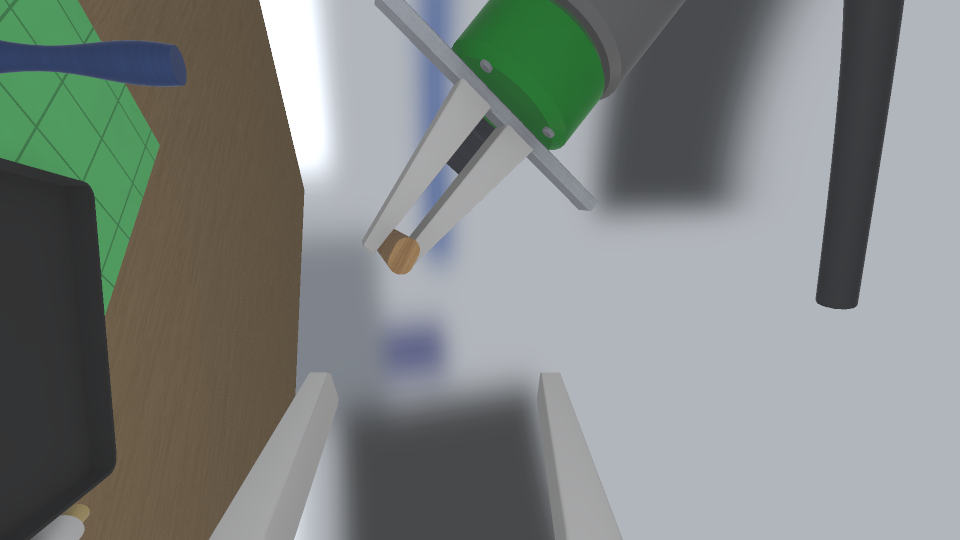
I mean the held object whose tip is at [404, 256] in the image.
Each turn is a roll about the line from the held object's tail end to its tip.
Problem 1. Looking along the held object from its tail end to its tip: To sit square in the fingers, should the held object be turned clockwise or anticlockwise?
anticlockwise
